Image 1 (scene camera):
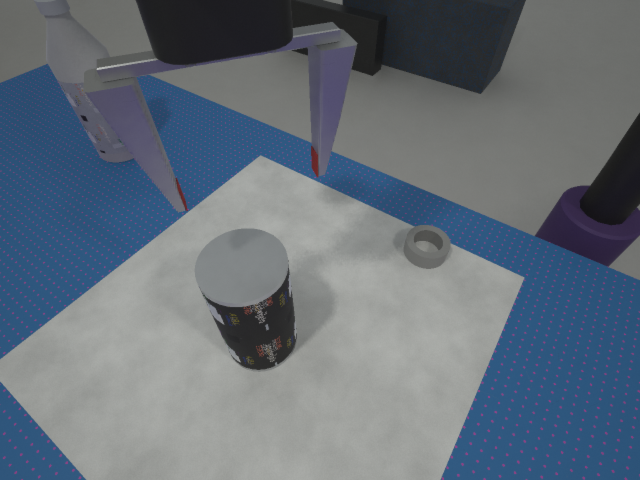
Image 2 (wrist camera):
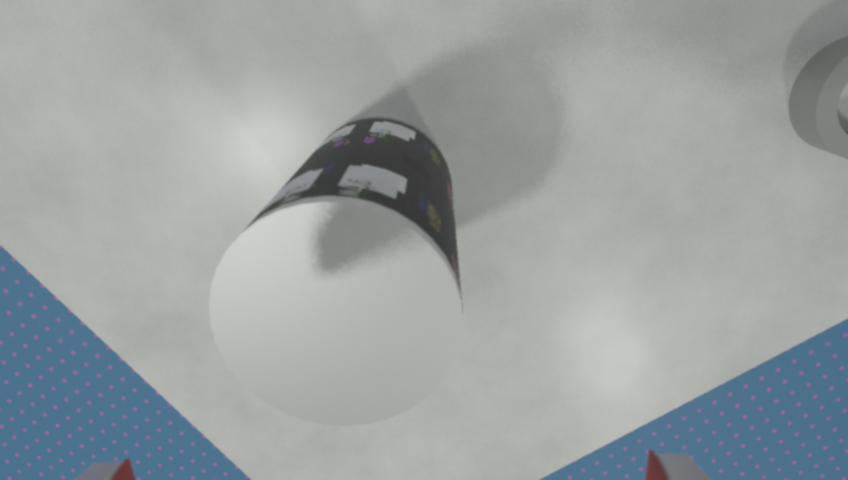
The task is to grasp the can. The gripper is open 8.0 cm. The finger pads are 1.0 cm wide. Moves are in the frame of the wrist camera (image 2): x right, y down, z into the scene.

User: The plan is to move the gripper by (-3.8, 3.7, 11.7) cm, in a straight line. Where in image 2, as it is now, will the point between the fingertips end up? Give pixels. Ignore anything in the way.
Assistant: (304, 446)

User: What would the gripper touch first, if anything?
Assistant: Nothing
